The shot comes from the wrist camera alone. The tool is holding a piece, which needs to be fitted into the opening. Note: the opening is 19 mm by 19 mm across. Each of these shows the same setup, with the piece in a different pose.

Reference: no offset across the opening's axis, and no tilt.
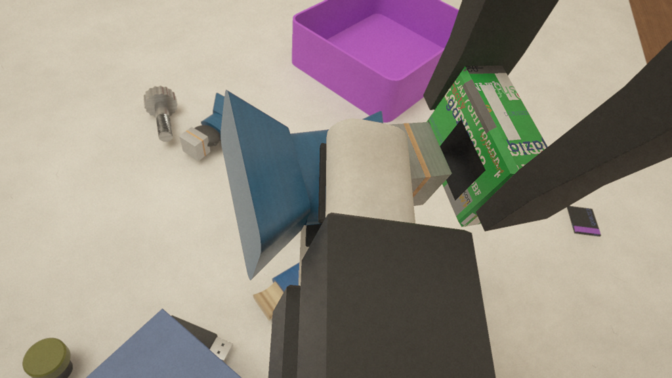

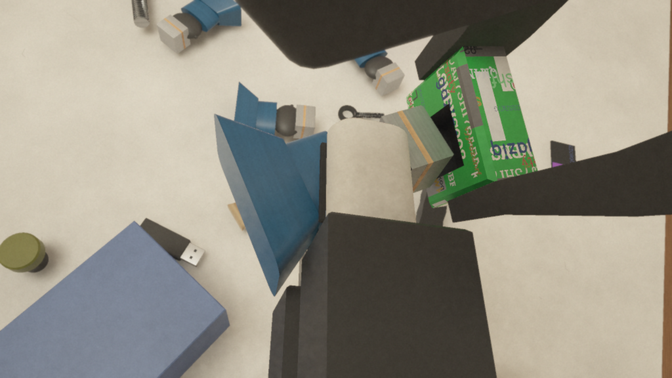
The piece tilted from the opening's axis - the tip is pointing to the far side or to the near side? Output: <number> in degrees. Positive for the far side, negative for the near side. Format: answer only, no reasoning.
-1
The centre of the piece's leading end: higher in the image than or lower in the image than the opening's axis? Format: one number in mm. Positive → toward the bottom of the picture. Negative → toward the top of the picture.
0
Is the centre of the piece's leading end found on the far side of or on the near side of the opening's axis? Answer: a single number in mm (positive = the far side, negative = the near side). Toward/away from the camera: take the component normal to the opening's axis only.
2
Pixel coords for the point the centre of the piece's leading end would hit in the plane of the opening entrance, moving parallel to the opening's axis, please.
(434, 146)

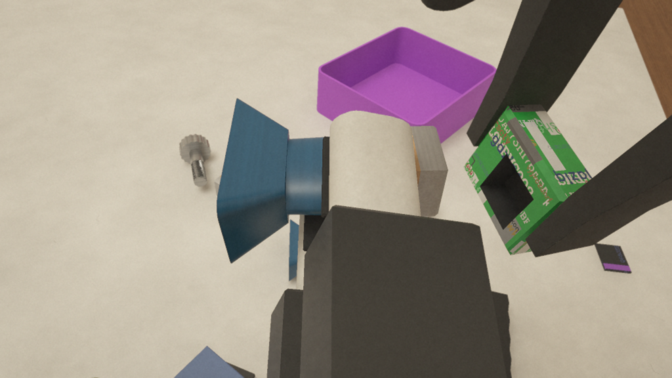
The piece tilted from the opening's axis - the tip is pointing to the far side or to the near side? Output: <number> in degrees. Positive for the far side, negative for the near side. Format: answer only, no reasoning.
-19
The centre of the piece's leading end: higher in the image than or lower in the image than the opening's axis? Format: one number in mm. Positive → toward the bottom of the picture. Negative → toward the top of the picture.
-9
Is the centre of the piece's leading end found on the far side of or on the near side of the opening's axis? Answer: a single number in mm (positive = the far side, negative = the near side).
-12
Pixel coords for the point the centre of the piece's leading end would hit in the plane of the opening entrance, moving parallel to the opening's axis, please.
(528, 163)

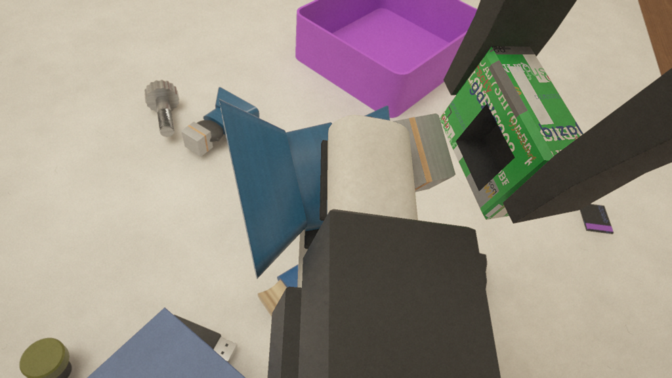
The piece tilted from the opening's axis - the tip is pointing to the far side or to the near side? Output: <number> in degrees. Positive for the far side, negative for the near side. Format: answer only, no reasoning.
-9
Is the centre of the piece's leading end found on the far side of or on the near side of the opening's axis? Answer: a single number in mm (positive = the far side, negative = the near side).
6
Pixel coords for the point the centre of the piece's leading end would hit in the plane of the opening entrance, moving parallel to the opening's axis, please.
(470, 149)
